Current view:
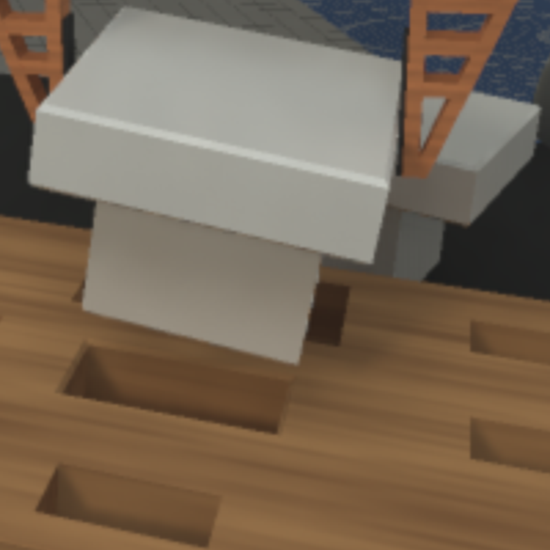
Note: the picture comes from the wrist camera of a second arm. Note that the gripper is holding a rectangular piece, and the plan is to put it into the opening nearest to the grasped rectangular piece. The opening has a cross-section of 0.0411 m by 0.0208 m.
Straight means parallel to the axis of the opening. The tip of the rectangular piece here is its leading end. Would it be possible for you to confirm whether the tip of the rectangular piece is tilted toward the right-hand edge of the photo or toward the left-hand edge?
It is tilted toward the left-hand edge.
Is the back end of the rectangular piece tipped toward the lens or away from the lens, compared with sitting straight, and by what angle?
Toward the lens, 4°
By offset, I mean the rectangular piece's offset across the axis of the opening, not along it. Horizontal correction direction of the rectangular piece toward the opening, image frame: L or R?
L
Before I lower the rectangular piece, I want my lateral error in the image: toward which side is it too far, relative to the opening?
The right.
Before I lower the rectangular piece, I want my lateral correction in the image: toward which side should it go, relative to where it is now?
The left.
